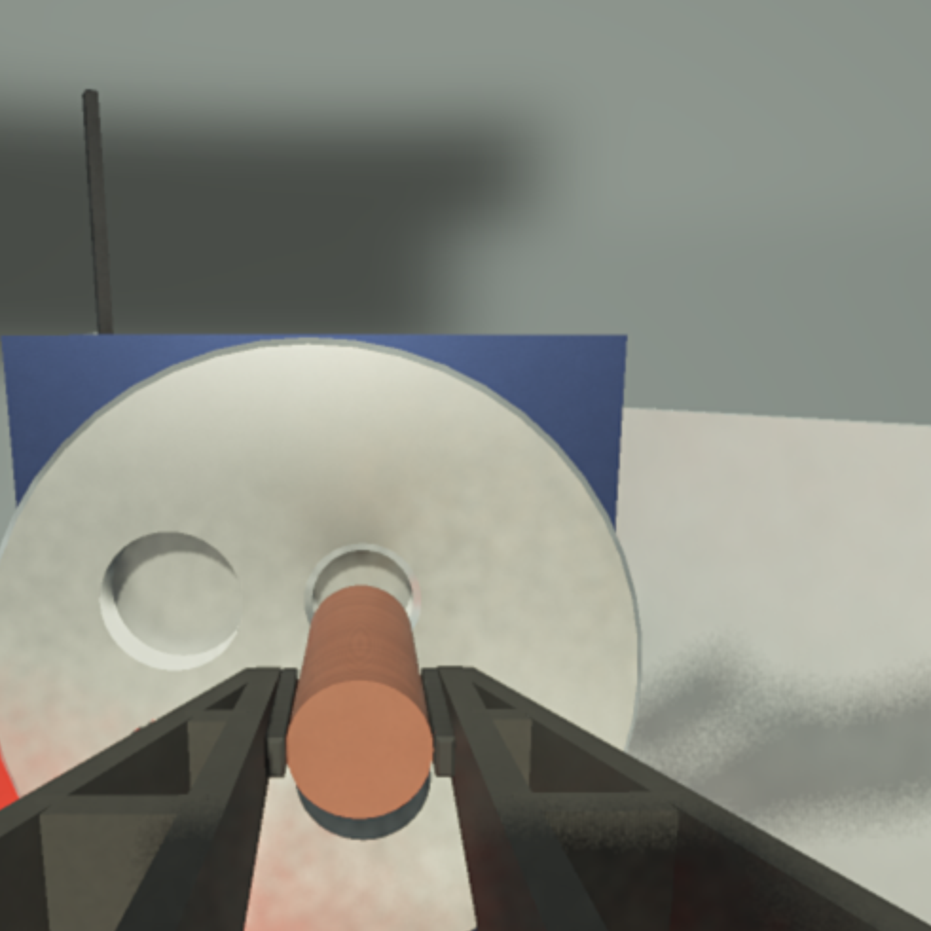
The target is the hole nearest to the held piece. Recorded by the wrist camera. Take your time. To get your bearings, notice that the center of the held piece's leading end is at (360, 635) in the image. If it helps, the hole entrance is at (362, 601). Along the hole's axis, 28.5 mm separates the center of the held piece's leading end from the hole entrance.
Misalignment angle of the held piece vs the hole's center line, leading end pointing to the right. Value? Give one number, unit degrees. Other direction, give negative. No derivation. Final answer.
0

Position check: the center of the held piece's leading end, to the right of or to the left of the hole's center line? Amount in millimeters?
0.4 mm left

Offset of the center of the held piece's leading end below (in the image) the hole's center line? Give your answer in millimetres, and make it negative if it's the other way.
-1.2

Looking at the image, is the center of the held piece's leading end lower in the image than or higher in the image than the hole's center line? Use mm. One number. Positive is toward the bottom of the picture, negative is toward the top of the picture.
-1.2
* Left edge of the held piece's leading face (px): (309, 635)
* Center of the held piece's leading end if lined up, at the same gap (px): (363, 642)
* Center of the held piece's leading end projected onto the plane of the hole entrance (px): (360, 594)
